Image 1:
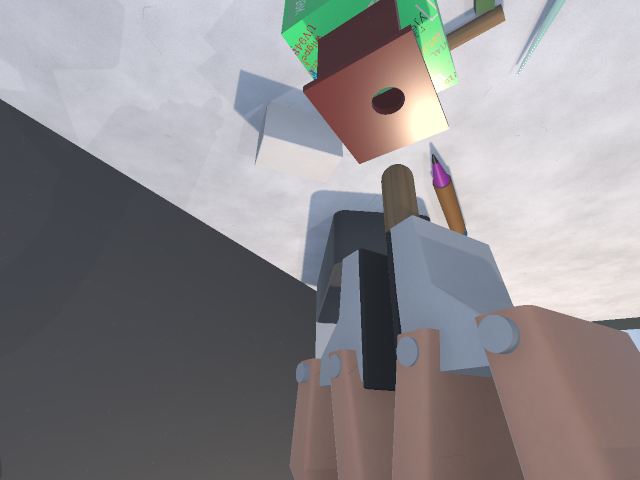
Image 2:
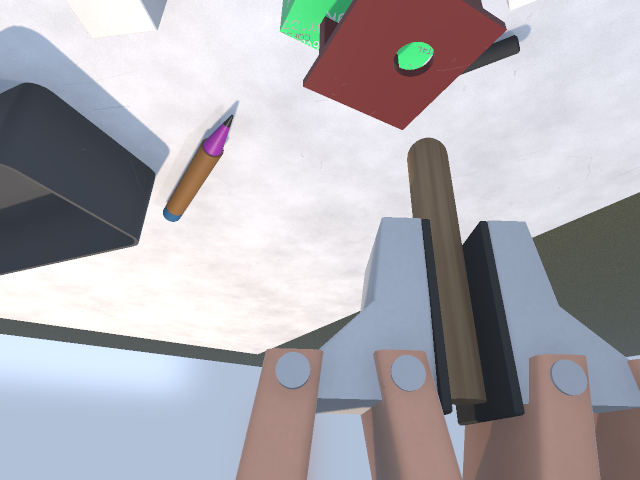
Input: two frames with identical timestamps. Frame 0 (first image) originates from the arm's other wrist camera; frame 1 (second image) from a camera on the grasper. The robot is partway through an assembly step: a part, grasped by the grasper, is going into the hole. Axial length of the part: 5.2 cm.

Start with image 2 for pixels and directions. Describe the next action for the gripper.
It's lined up and straight, so guide it straight in.
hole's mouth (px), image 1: (388, 101)
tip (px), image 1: (395, 168)
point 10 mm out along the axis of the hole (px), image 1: (390, 124)
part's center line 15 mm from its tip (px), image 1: (401, 215)
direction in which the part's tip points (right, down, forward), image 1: [0.02, -0.89, 0.46]
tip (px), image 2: (425, 142)
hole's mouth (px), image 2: (413, 60)
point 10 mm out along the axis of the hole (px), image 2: (417, 89)
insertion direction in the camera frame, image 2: [0.02, -0.89, 0.46]
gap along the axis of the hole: 26.4 mm
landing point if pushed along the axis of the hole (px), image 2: (414, 59)
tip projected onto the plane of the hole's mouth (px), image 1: (388, 100)
